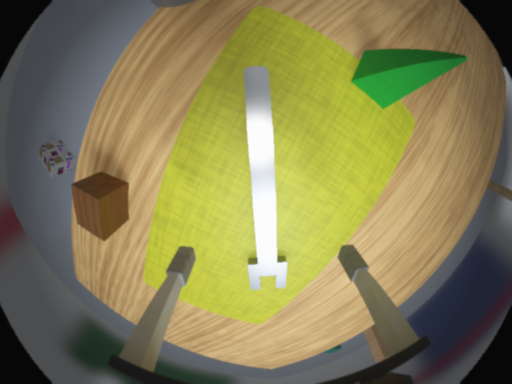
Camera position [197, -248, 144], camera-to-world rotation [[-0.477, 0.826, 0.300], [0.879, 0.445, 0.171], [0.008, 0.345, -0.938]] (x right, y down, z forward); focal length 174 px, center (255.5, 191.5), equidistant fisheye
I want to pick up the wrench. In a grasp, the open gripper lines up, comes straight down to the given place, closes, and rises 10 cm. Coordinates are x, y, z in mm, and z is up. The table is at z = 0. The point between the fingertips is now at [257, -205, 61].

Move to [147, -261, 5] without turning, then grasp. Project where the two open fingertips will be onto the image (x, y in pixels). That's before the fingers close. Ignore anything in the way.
[209, 72] and [327, 77]

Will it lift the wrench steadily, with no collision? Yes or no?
No
